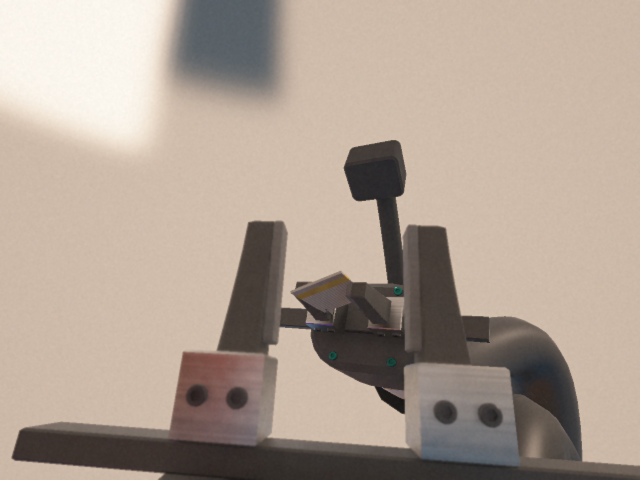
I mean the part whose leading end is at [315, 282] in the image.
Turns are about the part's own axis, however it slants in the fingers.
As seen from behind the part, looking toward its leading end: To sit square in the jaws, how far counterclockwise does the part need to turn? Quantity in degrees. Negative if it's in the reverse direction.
22.4
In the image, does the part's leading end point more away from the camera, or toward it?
toward
